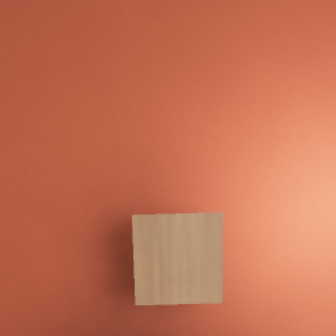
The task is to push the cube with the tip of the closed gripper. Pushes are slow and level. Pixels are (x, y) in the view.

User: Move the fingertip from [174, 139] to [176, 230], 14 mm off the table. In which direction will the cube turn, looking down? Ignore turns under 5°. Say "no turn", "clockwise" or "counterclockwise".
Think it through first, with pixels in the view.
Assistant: In the view, it goes mostly down.
The center of mass is at [176, 258].
The push's line passes through the center of mass.
Pushing down, through the center of mass, slides it with almost no turn.
Answer: no turn
